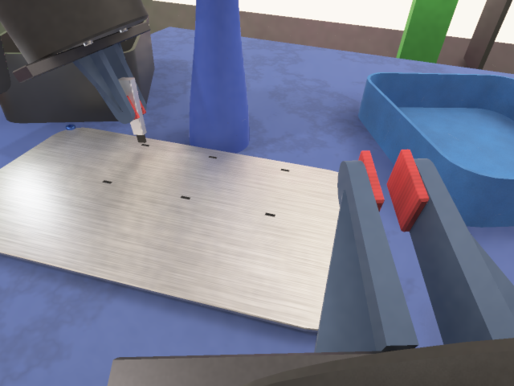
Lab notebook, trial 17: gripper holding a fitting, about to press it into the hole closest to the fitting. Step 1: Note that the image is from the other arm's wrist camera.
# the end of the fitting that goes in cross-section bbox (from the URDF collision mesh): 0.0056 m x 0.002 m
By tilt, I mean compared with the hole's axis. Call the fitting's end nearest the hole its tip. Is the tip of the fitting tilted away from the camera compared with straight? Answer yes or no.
no
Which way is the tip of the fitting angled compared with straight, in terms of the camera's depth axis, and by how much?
Toward the camera, 5°
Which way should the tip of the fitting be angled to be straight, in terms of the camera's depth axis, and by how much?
Away from the camera, 5°
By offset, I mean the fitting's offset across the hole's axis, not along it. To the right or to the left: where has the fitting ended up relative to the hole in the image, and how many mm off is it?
To the left, 1.7 mm
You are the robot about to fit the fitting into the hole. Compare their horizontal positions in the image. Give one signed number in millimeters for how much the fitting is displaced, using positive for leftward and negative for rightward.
+1.7 mm
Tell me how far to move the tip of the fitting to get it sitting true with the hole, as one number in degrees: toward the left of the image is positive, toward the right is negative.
5°
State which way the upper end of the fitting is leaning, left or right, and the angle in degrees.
Left, 5 degrees
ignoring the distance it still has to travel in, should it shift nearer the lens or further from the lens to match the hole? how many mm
further from the lens, 3.6 mm
